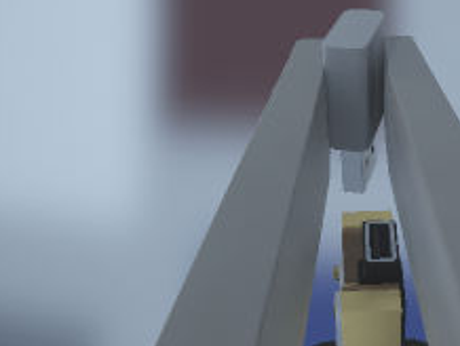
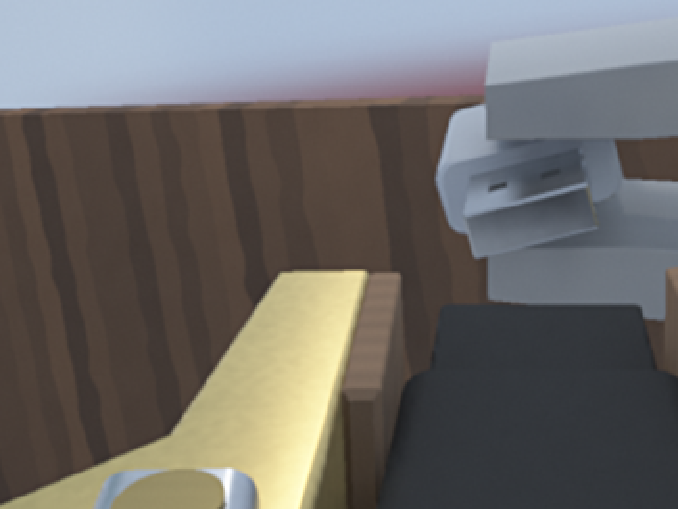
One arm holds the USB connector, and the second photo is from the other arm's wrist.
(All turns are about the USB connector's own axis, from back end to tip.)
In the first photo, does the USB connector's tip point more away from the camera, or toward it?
Away
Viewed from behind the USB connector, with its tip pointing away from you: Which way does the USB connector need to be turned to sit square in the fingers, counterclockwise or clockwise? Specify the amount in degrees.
Counterclockwise, 15°
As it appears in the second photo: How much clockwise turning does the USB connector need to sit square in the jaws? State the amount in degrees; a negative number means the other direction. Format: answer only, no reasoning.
15
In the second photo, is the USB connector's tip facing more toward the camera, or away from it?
Toward
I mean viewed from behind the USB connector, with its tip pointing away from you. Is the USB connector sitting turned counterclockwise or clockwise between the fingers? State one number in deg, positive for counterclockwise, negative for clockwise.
-15
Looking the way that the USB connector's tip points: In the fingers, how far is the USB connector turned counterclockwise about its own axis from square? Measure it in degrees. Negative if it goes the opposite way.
-15
